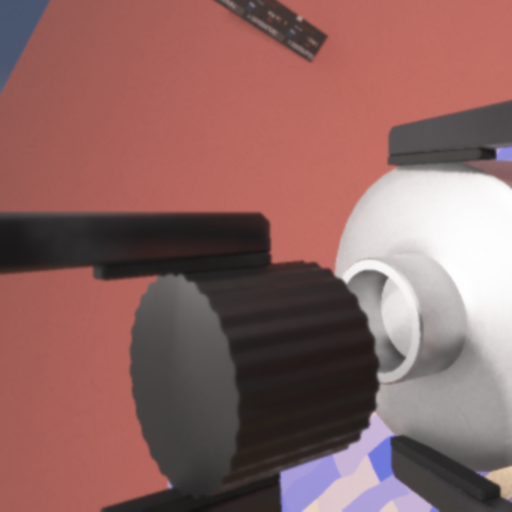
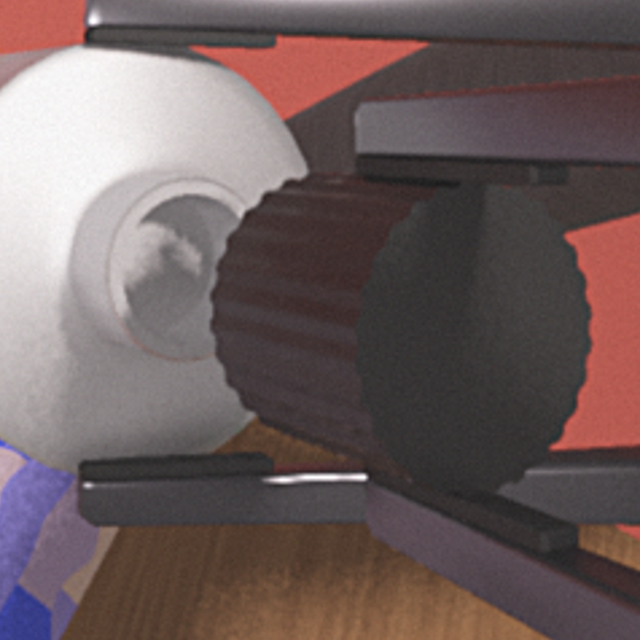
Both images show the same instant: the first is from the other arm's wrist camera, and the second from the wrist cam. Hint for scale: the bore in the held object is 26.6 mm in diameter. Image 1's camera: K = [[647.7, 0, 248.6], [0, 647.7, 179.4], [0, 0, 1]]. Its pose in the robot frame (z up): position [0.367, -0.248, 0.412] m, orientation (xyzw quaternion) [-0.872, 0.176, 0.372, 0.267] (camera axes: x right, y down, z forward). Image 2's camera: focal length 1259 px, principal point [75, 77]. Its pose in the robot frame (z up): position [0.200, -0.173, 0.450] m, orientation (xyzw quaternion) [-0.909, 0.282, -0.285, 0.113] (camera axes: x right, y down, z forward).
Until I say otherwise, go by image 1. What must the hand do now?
Tilt the held object's back end 3° to the far side, pivoting on its leading end. Move the held object 4 mm toward the top of the picture and 6 mm to the far side. Then push it straight on.
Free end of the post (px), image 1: [373, 320]
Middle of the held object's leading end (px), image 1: [310, 354]
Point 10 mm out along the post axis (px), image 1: [335, 327]
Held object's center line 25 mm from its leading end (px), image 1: [184, 380]
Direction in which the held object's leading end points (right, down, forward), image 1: [0.81, 0.00, 0.59]
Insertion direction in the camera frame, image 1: [0.84, -0.01, 0.54]
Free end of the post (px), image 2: [190, 269]
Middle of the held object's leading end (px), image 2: [322, 304]
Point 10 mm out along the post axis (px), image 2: [227, 277]
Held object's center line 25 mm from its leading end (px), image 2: [470, 335]
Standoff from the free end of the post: 21 mm
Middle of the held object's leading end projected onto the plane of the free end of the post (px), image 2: [233, 283]
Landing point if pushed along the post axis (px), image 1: [398, 337]

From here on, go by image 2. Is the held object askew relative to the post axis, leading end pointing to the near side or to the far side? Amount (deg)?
Near side, 3°

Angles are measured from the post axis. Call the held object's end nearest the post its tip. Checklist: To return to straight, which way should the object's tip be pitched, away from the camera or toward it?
The tip should be pitched 3° away from the camera.

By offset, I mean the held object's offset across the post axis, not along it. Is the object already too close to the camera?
No

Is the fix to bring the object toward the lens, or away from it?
Toward the lens, 7 mm.
